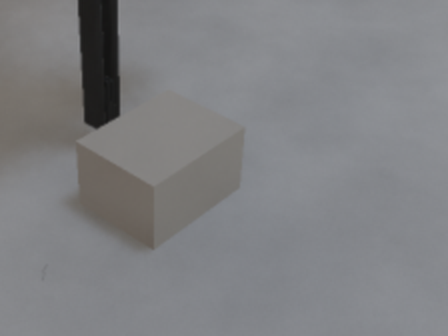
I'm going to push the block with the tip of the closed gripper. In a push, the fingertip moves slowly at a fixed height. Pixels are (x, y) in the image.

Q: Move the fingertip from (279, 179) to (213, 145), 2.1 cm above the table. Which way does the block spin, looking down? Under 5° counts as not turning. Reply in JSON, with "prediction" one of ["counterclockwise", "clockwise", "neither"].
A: {"prediction": "counterclockwise"}
